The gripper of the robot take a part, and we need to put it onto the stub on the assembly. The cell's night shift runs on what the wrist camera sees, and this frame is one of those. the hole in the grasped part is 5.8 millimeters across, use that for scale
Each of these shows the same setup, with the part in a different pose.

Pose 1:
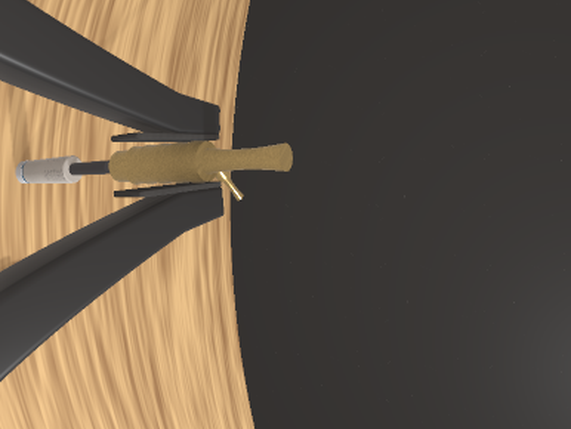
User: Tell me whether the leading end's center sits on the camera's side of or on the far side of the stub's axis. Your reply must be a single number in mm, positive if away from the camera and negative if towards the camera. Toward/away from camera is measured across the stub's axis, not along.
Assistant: -2
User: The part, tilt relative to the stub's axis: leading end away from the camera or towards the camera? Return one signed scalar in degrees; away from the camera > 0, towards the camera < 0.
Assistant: -3.3
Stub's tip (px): [109, 167]
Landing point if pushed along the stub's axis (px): [106, 167]

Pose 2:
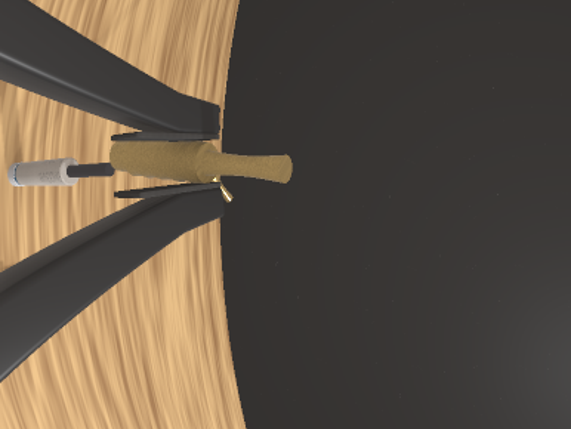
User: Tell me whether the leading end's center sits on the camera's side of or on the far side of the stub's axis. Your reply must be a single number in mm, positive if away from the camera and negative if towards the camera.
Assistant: 0
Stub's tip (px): [110, 169]
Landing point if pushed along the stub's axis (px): [109, 156]

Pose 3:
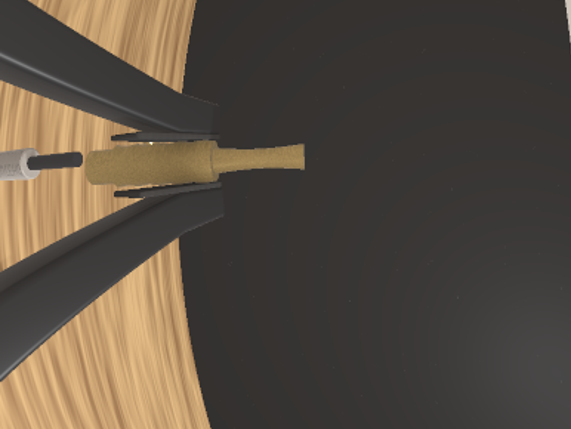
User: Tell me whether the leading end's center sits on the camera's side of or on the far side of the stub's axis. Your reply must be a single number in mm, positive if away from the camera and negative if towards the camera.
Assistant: 0
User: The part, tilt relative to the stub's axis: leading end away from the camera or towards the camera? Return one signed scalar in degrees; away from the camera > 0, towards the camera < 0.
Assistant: -16.4
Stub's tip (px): [78, 159]
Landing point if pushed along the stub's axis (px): [78, 168]

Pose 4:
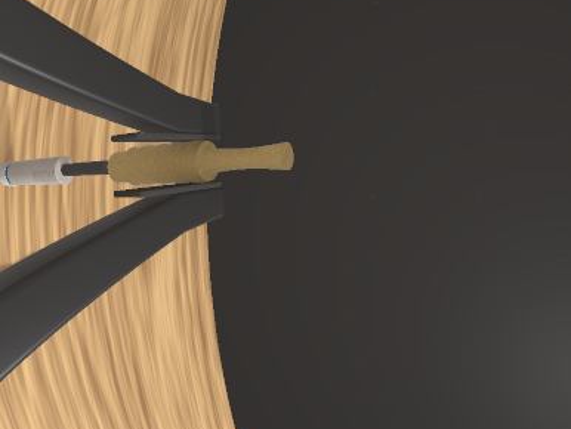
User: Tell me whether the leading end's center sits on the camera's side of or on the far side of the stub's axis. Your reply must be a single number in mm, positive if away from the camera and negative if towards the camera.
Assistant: -1
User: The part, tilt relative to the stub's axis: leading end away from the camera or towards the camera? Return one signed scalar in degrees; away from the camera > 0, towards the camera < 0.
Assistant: +1.3
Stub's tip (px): [106, 167]
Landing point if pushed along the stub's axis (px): [104, 168]

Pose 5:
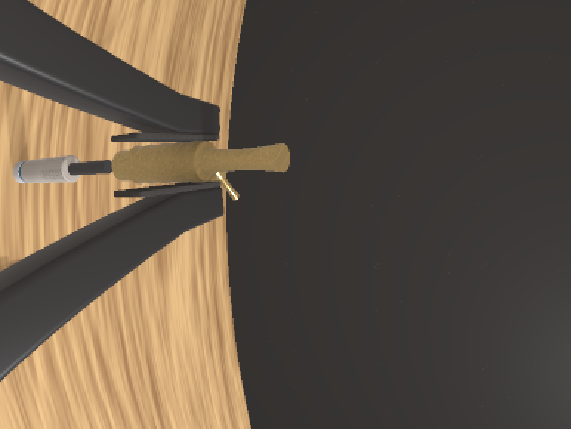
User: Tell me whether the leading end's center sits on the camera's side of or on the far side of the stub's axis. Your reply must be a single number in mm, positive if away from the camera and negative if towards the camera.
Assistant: 0
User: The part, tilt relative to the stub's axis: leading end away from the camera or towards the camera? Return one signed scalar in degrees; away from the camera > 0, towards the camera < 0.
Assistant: 0.0
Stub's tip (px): [108, 166]
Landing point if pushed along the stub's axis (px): [108, 166]

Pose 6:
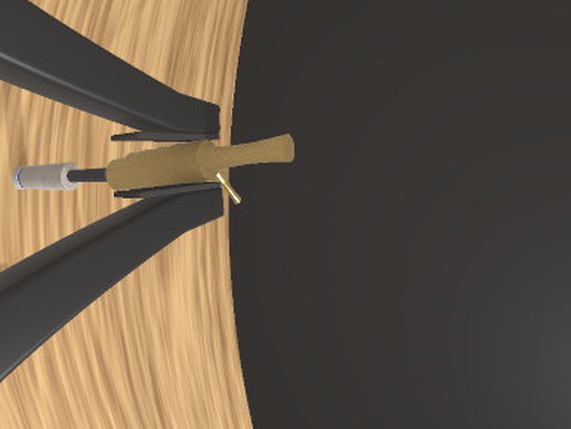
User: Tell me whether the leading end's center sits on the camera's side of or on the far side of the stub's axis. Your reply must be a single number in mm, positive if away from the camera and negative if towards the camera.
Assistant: -1
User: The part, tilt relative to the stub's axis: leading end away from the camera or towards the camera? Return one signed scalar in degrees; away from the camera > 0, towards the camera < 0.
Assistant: -5.5
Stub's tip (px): [108, 174]
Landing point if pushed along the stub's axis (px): [105, 175]

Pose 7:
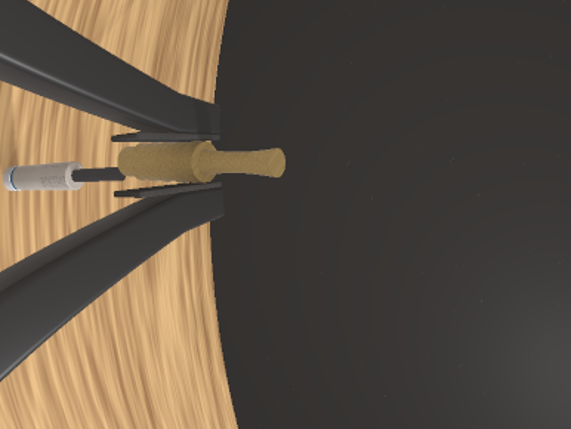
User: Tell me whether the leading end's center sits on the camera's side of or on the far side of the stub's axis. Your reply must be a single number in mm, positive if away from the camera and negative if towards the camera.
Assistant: +3
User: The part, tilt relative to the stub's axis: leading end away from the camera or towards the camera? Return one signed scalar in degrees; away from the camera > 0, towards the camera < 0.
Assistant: +10.5
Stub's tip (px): [121, 173]
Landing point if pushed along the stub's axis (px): [126, 161]

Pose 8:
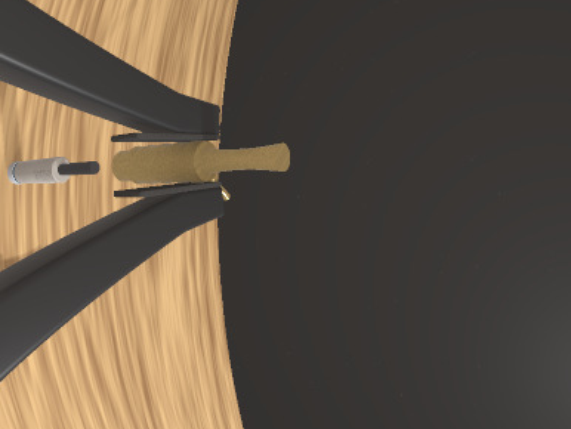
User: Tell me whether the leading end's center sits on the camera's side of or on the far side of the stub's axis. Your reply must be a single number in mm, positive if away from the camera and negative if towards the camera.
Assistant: 0
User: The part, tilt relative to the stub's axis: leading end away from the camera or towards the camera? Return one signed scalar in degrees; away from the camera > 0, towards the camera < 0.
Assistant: -0.1
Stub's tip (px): [94, 167]
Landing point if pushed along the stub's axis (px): [95, 167]
